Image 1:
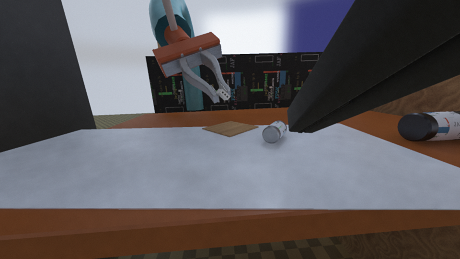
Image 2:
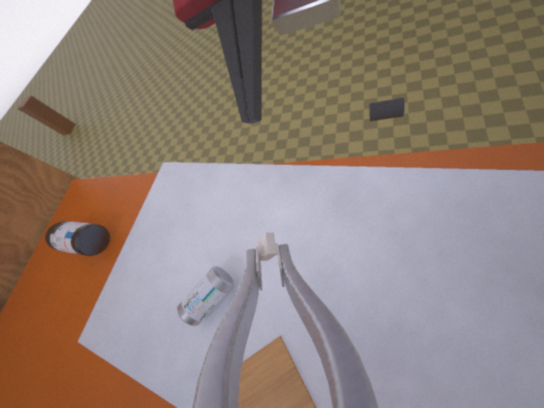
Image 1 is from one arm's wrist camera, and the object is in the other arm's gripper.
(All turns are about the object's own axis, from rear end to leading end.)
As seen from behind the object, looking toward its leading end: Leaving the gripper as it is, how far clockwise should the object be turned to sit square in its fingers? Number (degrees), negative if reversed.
-27
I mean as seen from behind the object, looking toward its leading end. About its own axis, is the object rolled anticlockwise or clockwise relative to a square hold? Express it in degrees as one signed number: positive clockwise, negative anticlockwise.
27
